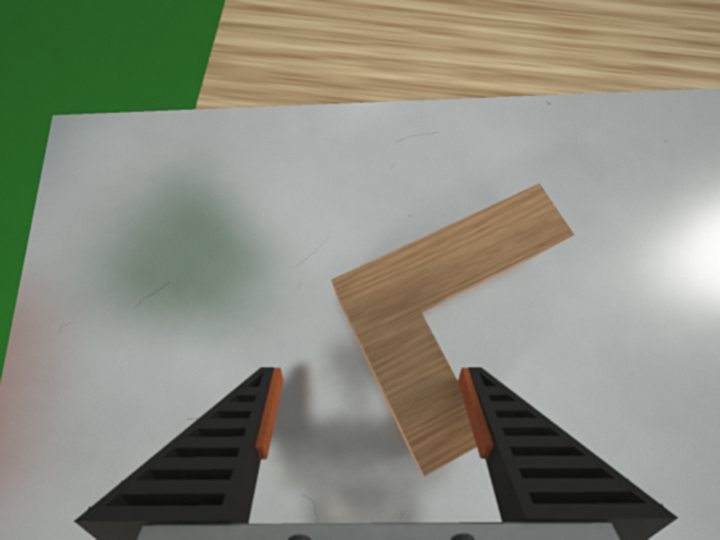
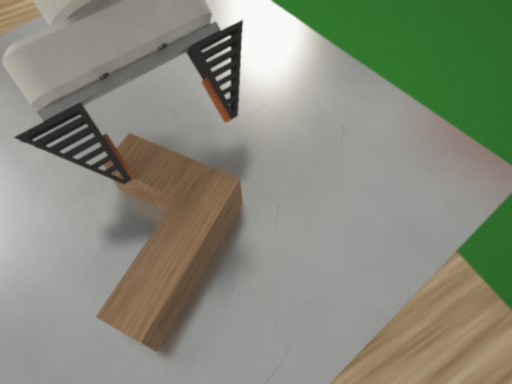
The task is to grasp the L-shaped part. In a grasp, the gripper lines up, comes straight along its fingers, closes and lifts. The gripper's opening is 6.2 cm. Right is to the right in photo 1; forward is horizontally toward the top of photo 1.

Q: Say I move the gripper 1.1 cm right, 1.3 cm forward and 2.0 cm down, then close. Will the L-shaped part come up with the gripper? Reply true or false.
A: true

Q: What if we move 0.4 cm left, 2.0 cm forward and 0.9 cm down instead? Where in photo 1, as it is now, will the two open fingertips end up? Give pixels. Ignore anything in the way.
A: [280, 319] and [438, 319]

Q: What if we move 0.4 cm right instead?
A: [294, 375] and [470, 375]

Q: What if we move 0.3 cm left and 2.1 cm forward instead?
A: [276, 314] and [445, 314]
